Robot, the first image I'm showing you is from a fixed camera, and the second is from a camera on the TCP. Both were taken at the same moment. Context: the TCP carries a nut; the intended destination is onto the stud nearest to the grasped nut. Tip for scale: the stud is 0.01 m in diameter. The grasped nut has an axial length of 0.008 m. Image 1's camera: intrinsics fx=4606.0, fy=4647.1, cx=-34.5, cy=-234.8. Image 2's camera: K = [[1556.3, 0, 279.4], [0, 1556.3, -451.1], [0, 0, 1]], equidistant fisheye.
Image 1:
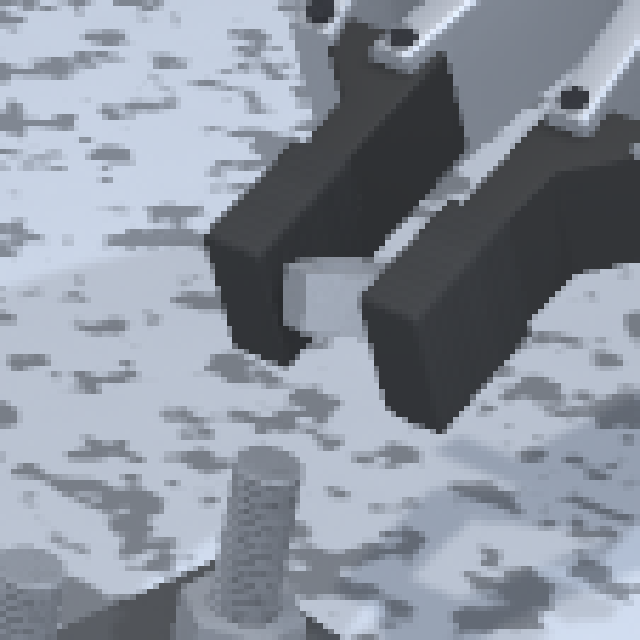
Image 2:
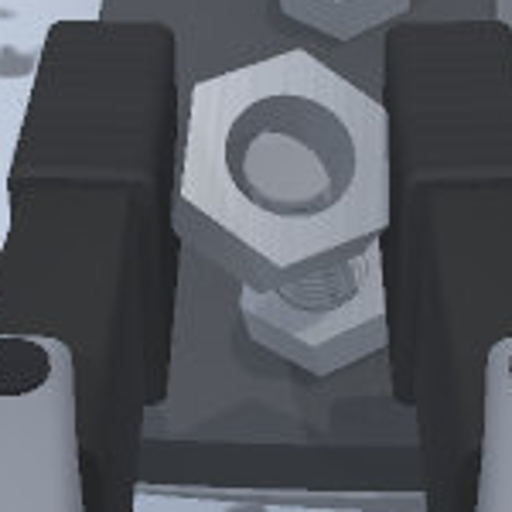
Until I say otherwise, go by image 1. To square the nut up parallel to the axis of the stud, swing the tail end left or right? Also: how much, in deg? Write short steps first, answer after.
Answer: Leading end at (348, 328)
10 mm back along its center line: (349, 255)
If it were straight, that would be at (359, 265)
The difference has a component of 11.4 px left
At about 7.28 px/mm, that's 11.4 / 7.28 = 1.6 mm
Its tail end leans asin(1.6 / 10) = 9° that way, so its leading end points right
Answer: right, 9 degrees

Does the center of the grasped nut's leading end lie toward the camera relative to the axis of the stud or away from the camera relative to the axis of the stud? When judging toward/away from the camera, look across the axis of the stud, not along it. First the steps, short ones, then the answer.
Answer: Image 1: leading end at (348, 328), stud at (269, 463)
Image 2: leading end at (269, 189), stud at (292, 160)
Let g be the gap along the axis, d the offset away from image 1's camera, and s the offset to the right in image 1
s ≈ 7.2 mm
In image 1 it looks 20.2 mm out along the axis: 0.85 g + 0.52 d = 20.2
In image 2 it looks -2.0 mm out along the axis: 0.53 g - 0.78 d - 0.33 s = -2.0
Solving: g = 17.0 mm, d = 11.1 mm
Answer: away

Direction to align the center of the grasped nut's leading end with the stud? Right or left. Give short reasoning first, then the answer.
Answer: Leading end at (348, 328), stud at (269, 463)
Gap along the axis ≈ 16.9 mm
Pushed straight on, it lands at (328, 432)
Its miss has a component of 52.3 px right
Scale that way ≈ 7.23 px/mm
Offset = 52.3 / 7.23 = 7.2 mm
Answer: left

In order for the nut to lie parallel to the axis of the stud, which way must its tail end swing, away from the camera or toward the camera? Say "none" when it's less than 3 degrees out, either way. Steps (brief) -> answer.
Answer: If it were straight, the nut would be seen about 60° from end-on
It's seen about 80° from end-on
Its tail end leans 80 - 60 = 20° away from the camera, so its leading end points toward the camera
Answer: toward

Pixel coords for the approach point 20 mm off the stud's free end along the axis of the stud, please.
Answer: (292, 338)

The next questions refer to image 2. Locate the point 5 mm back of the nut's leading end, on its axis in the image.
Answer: (281, 169)

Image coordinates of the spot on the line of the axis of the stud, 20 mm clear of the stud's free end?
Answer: (265, 39)

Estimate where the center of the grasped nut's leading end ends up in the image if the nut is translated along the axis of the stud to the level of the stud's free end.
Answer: (293, 281)
